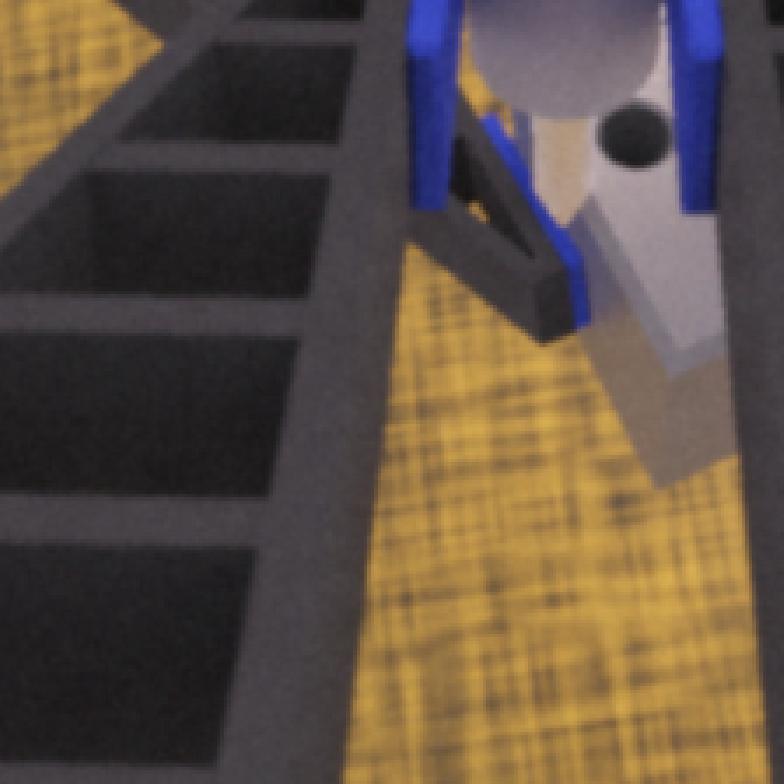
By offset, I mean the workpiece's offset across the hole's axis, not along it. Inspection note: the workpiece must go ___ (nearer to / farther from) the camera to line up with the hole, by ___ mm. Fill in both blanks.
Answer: Farther from, 24.0 mm
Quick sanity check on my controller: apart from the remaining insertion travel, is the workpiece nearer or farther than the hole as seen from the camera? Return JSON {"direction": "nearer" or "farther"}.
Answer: {"direction": "nearer"}
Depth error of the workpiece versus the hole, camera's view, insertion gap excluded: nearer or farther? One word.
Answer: nearer
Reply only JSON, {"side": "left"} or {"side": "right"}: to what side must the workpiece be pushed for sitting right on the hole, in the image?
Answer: {"side": "right"}
